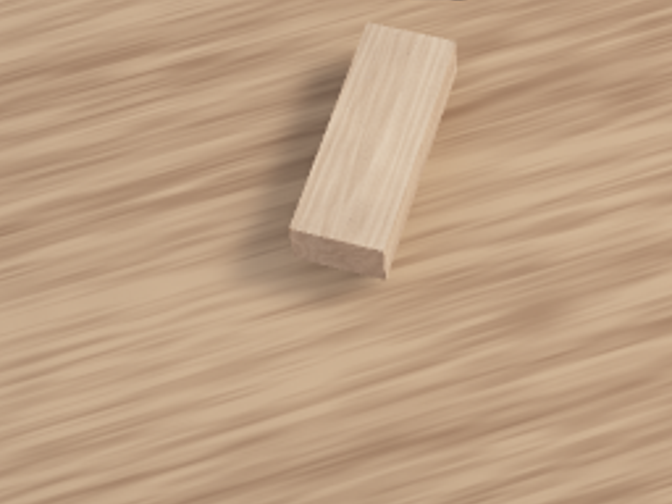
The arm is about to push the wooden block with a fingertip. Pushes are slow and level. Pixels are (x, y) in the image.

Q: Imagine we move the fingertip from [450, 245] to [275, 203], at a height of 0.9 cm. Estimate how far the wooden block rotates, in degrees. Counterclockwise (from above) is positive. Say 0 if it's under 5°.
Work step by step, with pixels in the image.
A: In the image, it goes mostly left.
The center of mass is at [376, 147].
The push's line passes below the center of mass.
Pushing left, below the center of mass, turns it clockwise.
Answer: -50
